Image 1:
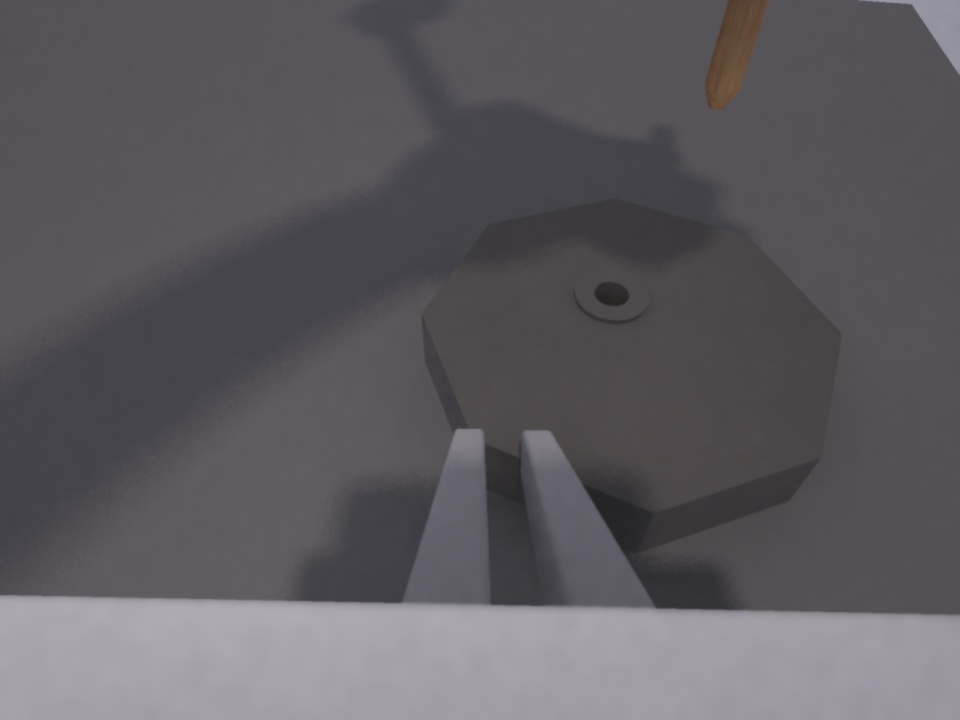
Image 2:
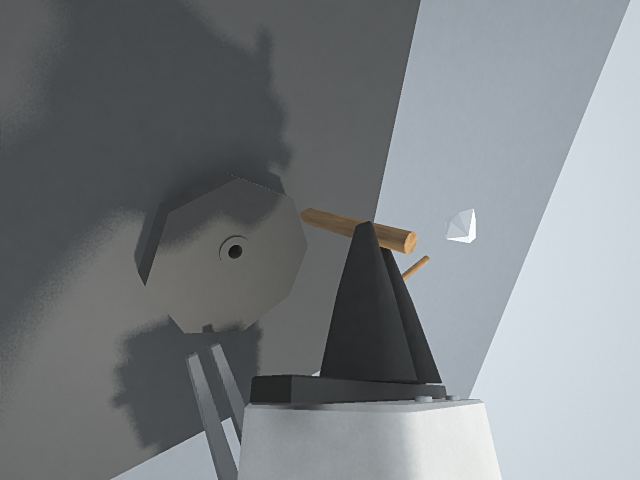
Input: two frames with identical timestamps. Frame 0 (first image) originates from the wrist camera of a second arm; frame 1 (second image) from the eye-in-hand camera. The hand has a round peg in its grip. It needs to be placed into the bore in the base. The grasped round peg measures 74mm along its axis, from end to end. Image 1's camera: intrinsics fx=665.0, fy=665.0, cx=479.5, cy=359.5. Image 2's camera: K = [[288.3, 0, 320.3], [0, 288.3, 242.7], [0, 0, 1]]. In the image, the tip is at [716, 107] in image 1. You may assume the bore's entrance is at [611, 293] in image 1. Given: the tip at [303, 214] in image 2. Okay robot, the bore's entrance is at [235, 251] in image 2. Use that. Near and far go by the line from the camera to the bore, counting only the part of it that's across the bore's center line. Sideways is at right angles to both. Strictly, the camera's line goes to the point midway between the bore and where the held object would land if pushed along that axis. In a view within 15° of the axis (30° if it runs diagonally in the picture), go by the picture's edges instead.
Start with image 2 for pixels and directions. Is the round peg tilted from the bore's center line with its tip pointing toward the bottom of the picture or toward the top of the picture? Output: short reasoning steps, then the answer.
Tip at [303, 214]
50 mm back along its center line: [366, 231]
If it were straight, that would be at [363, 241]
The difference has a component of 10.0 px toward the top of the picture
At about 2.01 px/mm, that's 10.0 / 2.01 = 5.0 mm
Its rear end leans asin(5.0 / 50) = 6° that way, so its tip points toward the bottom of the picture
Final answer: down
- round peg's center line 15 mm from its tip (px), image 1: [732, 53]
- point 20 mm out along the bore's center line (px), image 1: [623, 242]
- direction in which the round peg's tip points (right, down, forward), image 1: [-0.05, 0.72, 0.69]
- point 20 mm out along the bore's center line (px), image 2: [248, 262]
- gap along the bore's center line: 42.4 mm
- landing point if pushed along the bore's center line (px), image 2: [267, 198]
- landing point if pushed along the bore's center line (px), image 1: [680, 225]
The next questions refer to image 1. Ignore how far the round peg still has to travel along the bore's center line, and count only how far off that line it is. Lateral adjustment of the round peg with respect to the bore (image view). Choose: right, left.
Left
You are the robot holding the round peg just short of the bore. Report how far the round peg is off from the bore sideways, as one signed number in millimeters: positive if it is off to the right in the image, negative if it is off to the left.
+15.4 mm
